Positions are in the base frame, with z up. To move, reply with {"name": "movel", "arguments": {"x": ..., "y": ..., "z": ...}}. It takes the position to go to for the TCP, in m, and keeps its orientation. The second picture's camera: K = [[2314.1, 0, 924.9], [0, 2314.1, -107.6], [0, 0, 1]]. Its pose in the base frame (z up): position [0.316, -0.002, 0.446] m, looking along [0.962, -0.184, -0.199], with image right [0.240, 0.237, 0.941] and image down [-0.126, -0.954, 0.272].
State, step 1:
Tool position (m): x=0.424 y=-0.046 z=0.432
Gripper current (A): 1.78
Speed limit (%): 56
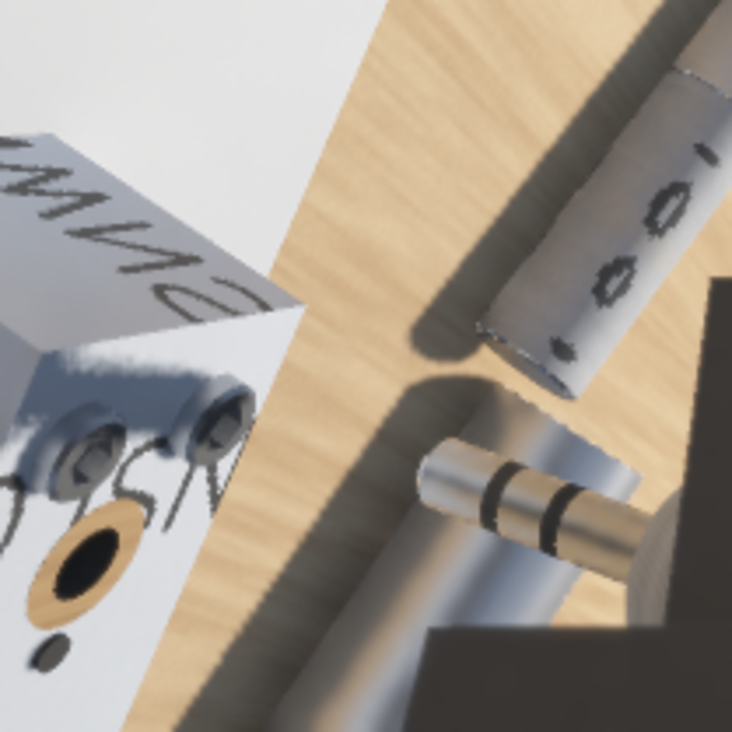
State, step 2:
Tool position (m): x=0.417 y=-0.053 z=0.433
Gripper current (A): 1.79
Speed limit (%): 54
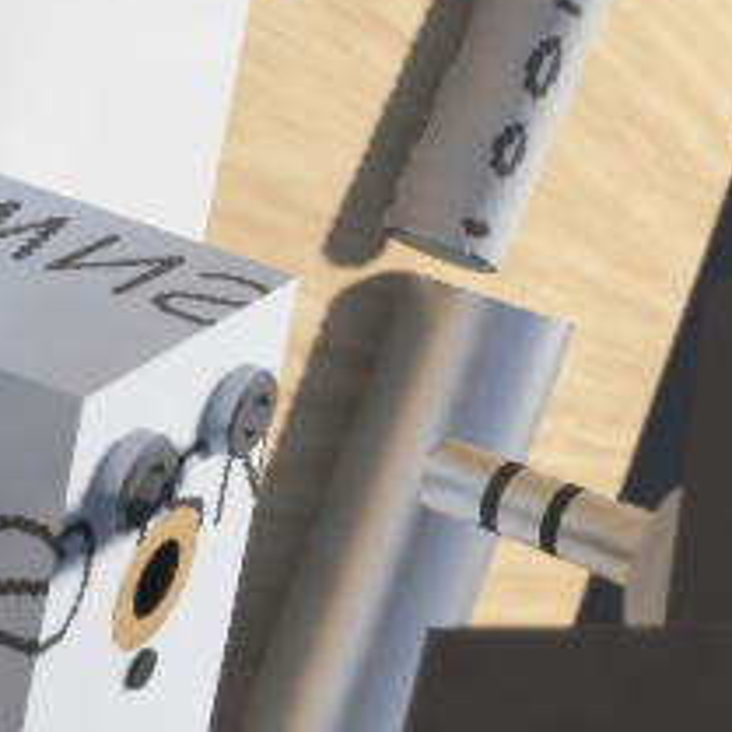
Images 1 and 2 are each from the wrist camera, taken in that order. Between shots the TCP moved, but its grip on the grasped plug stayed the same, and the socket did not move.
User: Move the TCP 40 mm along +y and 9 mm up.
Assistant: {"name": "movel", "arguments": {"x": 0.417, "y": -0.013, "z": 0.442}}
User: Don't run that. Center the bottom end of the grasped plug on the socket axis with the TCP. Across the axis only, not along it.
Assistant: {"name": "movel", "arguments": {"x": 0.408, "y": -0.058, "z": 0.433}}
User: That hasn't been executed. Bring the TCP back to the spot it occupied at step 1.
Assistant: {"name": "movel", "arguments": {"x": 0.424, "y": -0.046, "z": 0.432}}
